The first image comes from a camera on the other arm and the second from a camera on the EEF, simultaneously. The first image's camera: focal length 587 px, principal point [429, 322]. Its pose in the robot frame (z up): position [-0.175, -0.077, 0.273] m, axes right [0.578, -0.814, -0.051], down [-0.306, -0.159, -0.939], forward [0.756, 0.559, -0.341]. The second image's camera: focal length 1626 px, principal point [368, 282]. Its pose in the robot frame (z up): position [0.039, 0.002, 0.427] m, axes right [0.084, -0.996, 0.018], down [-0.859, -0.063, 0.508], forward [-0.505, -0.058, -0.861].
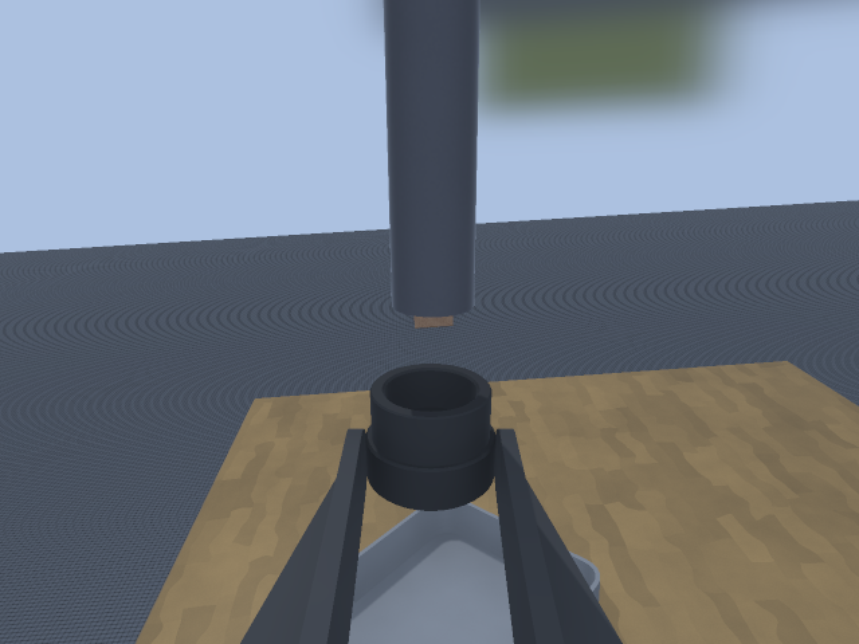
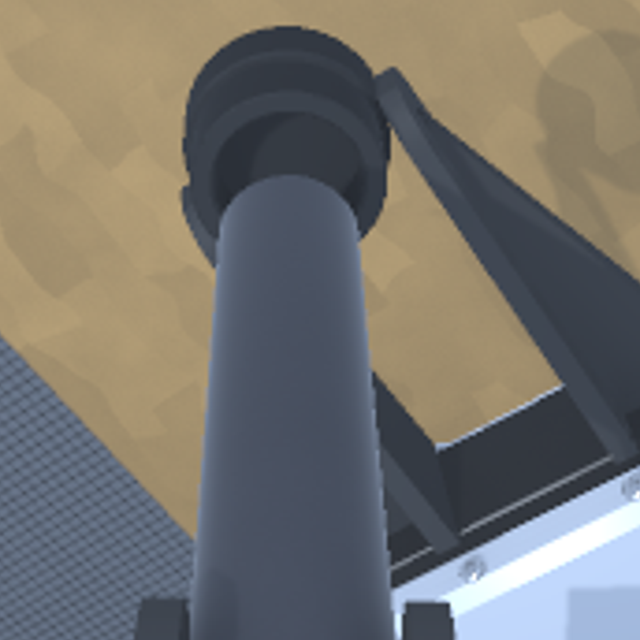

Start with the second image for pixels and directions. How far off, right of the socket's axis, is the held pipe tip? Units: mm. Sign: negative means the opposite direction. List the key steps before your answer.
Tip at [289, 238], socket at [289, 184]
Gap along the axis ≈ 20.8 mm
Pushed straight in, it lands at [286, 174]
Its miss has a component of 2.7 px left
Scale that way ≈ 6.71 px/mm
Offset = 2.7 / 6.71 = 0.4 mm
Answer: -0.4

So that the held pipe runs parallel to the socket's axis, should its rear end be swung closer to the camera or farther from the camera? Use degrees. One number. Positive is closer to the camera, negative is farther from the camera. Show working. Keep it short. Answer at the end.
If it were straight, the held pipe would be seen about 28° from end-on
It's seen about 27° from end-on
Its rear end leans 28 - 27 = 1° closer to the camera, so its tip points farther from the camera
Answer: -1

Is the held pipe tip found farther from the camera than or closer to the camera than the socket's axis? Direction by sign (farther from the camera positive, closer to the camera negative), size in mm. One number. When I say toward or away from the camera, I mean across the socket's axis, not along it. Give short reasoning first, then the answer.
The second image: tip at [289, 238], socket at [289, 184]
The first image: tip at [433, 304], socket at [430, 387]
Let g be the gap along the axis, d the offset away from the second image's camera, and s the offset to the right in the second image
s ≈ -0.4 mm
In the second image it looks 7.5 mm out along the axis: 0.43 g + 0.9 d = 7.5
In the first image it looks 19.4 mm out along the axis: 0.89 g - 0.39 d - 0.22 s = 19.4
Solving: g = 21.0 mm, d = -1.7 mm
Answer: -1.7

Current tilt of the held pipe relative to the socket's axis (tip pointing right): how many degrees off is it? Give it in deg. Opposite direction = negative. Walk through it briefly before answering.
Tip at [289, 238]
50 mm back along its center line: [290, 441]
If it were straight, that would be at [298, 447]
The difference has a component of 7.4 px left
At about 9.03 px/mm, that's 7.4 / 9.03 = 0.8 mm
Its rear end leans asin(0.8 / 50) = 1° that way, so its tip points right
Answer: 1

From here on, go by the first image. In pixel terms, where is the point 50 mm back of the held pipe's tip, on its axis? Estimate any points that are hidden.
[432, 72]

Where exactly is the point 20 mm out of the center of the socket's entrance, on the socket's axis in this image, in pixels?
[430, 310]

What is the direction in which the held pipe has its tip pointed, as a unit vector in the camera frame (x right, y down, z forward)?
[0.01, 0.95, 0.32]

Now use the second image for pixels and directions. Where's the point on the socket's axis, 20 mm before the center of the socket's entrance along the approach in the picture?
[292, 246]

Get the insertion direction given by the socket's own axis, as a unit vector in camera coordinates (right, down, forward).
[-0.06, -0.49, 0.87]

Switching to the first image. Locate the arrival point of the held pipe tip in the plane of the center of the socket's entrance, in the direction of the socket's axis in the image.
[432, 384]
